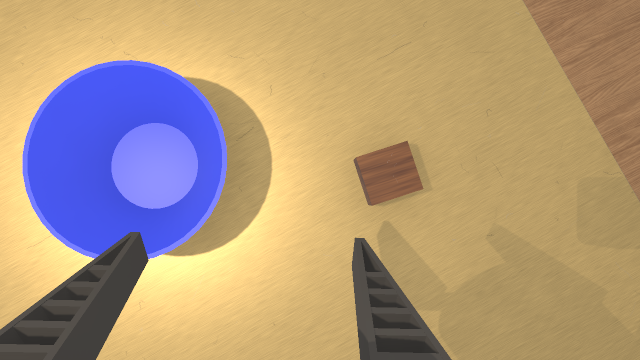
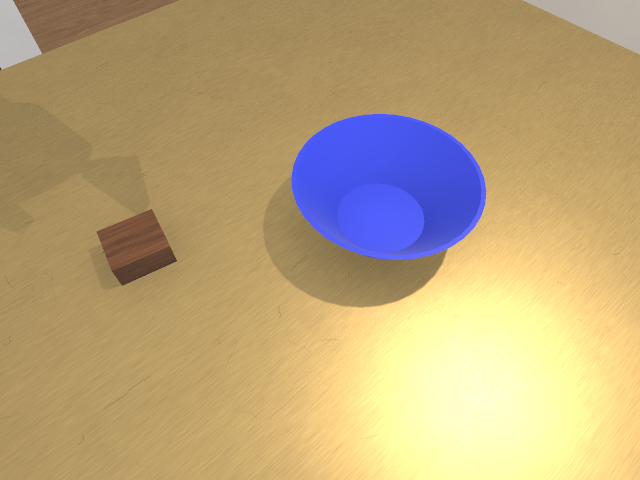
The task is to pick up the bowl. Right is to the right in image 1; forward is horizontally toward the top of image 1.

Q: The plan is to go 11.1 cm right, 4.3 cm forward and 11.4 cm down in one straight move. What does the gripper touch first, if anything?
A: Nothing
